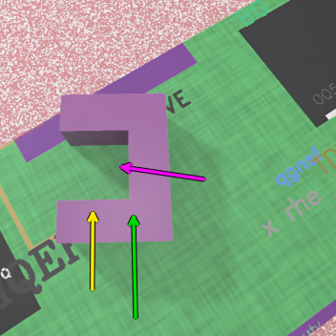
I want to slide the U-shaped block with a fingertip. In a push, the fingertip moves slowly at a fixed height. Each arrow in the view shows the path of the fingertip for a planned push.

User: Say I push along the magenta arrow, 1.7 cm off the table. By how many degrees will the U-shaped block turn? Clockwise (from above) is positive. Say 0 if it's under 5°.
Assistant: 0
